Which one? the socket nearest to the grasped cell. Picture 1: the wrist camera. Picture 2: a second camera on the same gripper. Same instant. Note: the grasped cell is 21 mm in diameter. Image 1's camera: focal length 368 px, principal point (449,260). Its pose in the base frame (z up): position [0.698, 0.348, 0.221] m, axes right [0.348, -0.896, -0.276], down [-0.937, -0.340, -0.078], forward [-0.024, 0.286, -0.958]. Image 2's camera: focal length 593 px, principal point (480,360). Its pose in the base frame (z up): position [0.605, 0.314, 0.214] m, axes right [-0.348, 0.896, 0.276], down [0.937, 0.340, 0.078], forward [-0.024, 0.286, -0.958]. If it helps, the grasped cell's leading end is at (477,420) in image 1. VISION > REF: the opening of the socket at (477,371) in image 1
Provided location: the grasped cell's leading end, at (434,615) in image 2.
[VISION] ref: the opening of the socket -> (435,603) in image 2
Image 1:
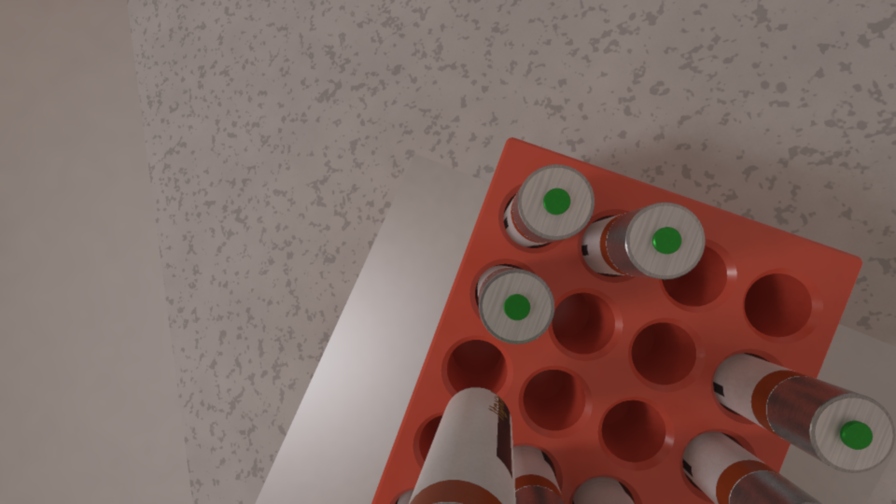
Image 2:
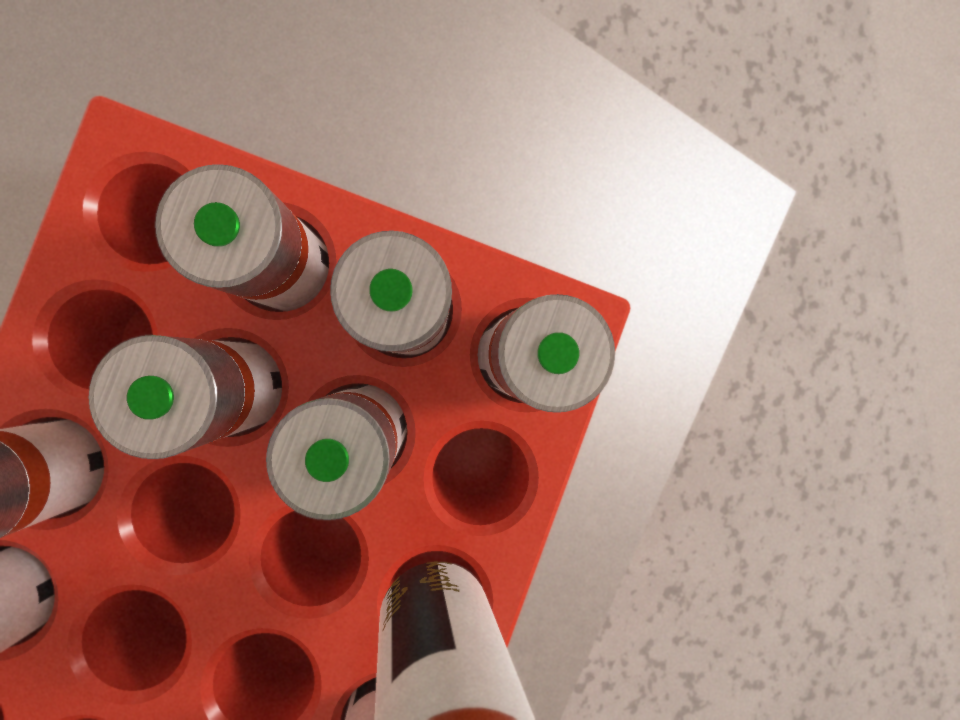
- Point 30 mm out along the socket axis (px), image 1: (477,401)
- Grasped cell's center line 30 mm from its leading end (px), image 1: (468,477)
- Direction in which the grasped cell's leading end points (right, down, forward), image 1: [0.15, 0.00, 0.99]
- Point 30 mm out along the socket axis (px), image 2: (434,669)
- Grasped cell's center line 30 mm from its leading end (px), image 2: (449,704)
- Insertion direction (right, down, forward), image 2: [-0.07, 0.00, 1.00]
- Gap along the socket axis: 25.0 mm
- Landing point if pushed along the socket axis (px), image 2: (435,569)
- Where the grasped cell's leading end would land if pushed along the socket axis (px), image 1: (477,392)
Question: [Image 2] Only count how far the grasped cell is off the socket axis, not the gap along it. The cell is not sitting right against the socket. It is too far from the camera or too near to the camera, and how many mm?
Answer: Too near to the camera, by 7.8 mm.
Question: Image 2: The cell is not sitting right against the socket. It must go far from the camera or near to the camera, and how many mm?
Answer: Far from the camera, by 7.8 mm.
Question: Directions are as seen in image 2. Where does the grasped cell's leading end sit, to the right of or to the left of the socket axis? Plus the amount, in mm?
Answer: Left, 0.2 mm
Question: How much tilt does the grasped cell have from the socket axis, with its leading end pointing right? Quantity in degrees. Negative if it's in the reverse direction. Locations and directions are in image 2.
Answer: -4
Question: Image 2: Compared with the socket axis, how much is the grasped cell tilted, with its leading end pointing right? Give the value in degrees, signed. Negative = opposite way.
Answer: -4
